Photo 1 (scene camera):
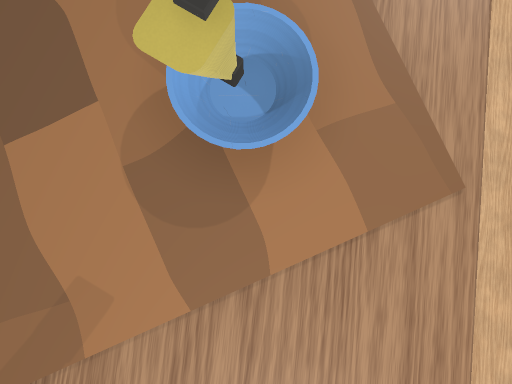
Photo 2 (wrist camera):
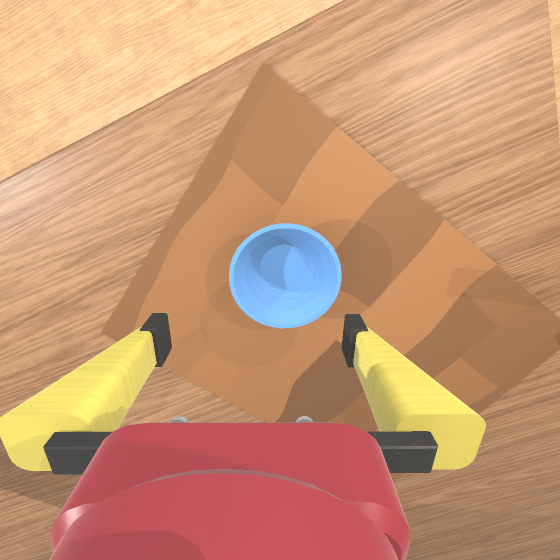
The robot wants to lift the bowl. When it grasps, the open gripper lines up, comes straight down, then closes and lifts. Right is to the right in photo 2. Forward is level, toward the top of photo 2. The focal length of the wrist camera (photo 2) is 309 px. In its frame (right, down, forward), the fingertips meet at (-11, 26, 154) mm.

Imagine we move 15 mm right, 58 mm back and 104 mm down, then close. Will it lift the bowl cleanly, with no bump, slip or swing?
No
